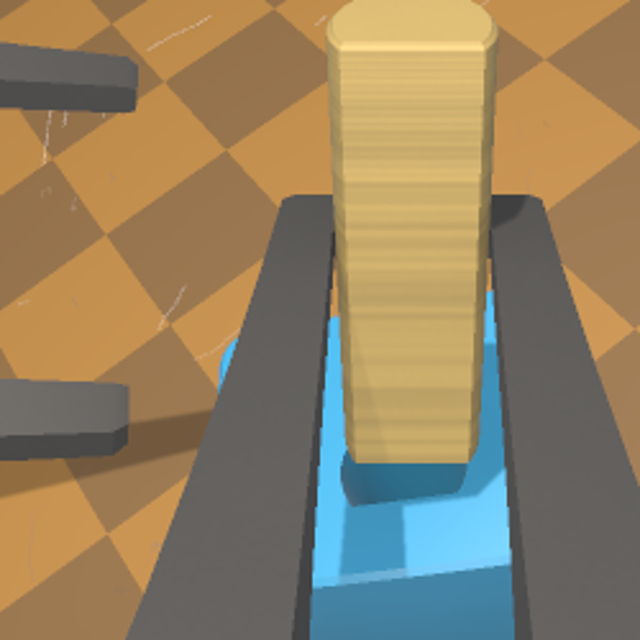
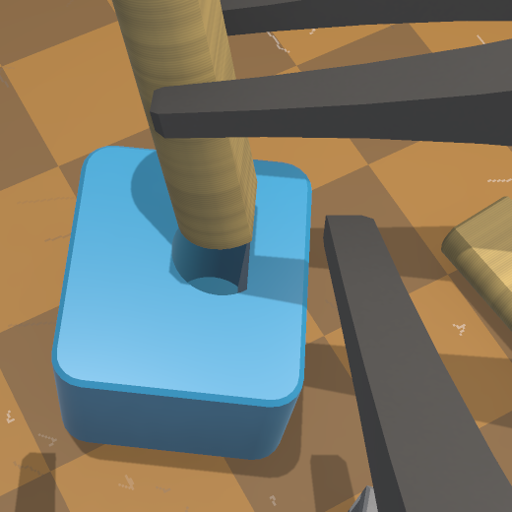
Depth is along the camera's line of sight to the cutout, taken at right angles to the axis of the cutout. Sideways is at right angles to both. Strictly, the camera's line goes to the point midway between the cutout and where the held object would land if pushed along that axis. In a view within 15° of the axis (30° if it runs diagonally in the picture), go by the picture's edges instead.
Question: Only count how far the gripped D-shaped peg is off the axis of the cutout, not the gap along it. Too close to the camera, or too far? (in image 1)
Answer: Too close.
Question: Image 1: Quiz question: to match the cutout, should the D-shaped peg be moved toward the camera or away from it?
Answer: Away from it
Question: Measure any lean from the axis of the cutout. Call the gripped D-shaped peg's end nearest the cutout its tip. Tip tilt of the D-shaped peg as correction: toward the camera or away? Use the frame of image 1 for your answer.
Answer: As correction, the tip should be tilted 9.4° away from the camera.
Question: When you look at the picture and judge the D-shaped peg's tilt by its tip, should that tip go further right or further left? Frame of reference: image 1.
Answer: The tip should go further right.
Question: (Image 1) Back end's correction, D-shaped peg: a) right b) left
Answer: b
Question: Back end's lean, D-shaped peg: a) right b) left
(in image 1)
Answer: a
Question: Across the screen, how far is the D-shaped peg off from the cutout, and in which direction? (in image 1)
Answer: 2.8 mm to the right
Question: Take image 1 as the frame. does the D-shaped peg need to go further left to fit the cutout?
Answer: yes
